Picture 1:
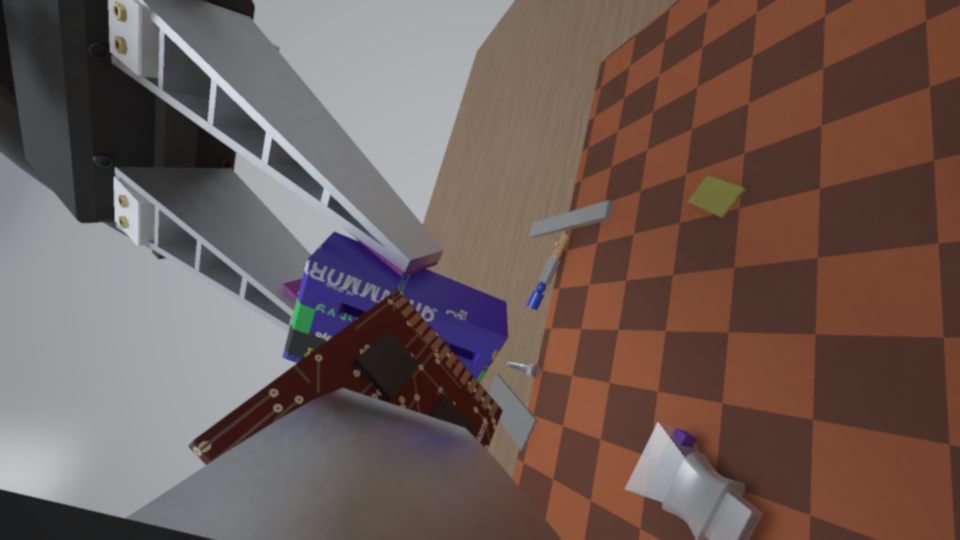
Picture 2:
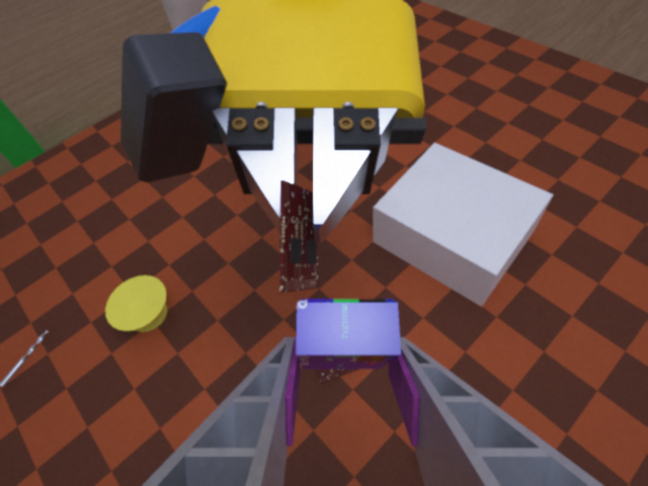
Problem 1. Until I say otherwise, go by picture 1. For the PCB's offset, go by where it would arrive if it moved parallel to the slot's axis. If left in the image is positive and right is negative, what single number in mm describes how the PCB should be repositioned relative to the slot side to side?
+8.3 mm

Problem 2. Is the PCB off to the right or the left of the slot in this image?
The right

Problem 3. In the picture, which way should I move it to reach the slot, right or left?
left

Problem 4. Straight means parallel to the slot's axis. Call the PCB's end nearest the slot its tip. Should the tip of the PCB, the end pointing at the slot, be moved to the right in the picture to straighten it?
No

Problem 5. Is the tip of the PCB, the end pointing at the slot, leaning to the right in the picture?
Yes

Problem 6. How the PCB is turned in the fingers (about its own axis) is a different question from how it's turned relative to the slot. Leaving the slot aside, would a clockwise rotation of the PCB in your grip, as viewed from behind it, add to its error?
Yes

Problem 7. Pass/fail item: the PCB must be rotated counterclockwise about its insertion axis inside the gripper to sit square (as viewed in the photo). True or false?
True

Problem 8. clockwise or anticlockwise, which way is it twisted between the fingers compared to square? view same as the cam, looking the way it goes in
clockwise

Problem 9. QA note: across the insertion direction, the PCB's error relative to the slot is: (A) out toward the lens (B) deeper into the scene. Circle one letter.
A

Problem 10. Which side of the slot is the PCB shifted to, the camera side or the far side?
The camera side, 7.3 mm.

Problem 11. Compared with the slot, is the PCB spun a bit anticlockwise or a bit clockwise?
clockwise

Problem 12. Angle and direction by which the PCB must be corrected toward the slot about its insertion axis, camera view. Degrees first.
21° counterclockwise

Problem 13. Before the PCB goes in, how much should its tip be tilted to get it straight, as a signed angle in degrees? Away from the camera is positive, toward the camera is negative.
-4°

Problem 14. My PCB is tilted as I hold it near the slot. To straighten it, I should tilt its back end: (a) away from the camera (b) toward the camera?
a

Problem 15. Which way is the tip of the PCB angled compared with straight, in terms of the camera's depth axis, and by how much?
Away from the camera, 4°
